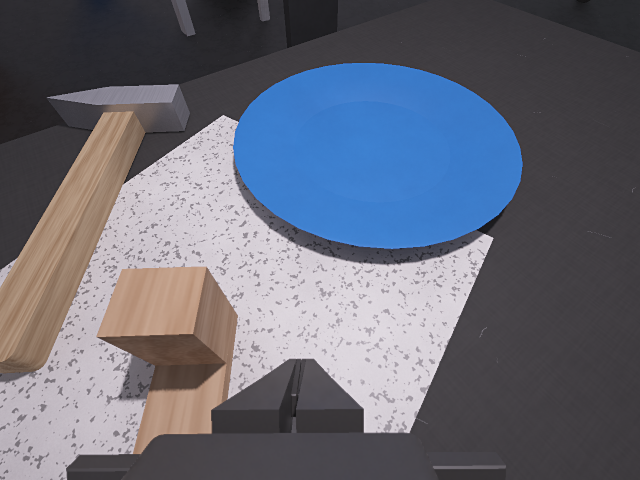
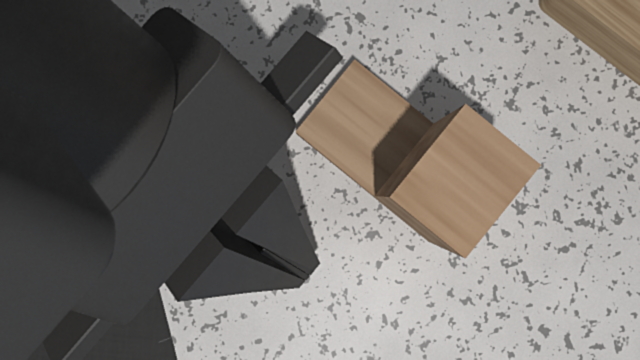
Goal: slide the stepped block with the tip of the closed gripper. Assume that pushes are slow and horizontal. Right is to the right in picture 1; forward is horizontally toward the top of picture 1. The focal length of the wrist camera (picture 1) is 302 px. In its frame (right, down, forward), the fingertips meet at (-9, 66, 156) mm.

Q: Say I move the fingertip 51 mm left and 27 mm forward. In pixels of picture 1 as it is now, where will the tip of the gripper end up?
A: (214, 317)

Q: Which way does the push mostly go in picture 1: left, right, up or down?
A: left

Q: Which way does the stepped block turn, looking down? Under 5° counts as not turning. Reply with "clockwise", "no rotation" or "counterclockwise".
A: counterclockwise

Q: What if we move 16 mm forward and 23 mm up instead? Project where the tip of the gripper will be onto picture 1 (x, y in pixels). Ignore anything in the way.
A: (301, 322)

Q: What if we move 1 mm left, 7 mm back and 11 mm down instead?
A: (299, 386)

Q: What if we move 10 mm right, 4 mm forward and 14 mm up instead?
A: (322, 352)
